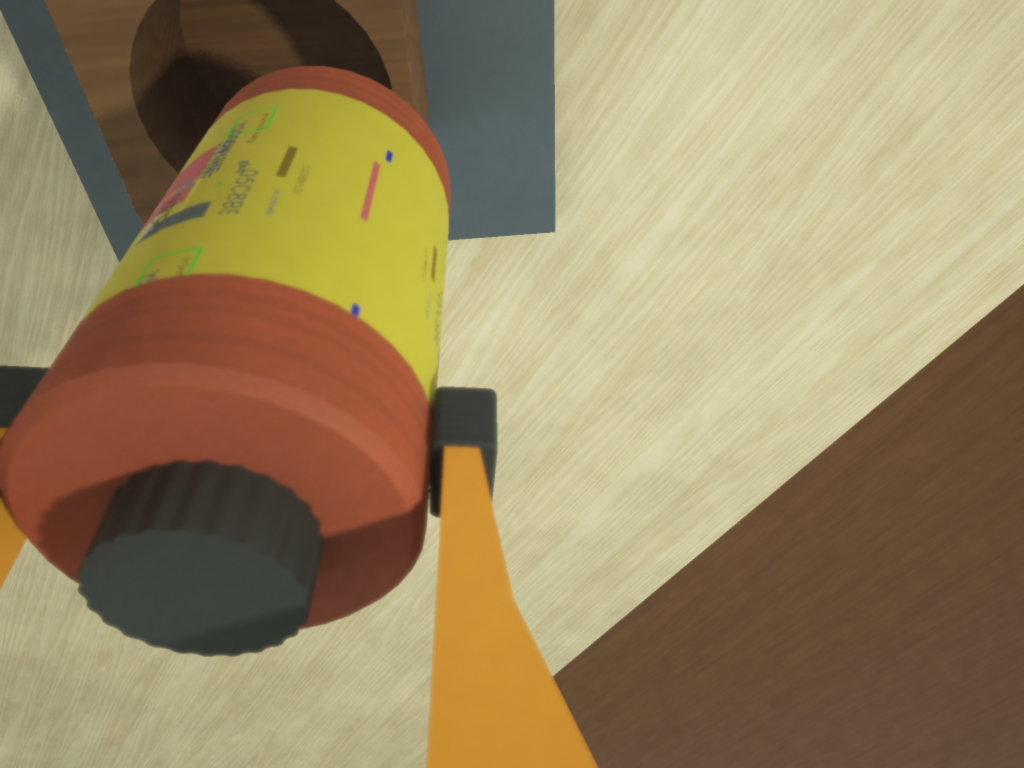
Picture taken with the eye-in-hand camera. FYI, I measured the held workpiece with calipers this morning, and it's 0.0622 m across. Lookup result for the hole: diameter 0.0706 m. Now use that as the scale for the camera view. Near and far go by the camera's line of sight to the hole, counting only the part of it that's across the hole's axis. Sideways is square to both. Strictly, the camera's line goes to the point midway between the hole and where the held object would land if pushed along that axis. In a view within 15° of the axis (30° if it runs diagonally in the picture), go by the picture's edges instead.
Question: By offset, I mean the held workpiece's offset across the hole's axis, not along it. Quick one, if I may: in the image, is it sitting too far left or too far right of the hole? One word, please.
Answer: right
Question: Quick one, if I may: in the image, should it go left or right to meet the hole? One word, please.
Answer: left
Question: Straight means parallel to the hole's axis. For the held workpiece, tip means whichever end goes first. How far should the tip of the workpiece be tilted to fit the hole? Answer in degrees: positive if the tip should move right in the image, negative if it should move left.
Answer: -3.1°
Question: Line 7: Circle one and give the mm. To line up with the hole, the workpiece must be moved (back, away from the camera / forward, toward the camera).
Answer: Forward, toward the camera, 1.4 mm
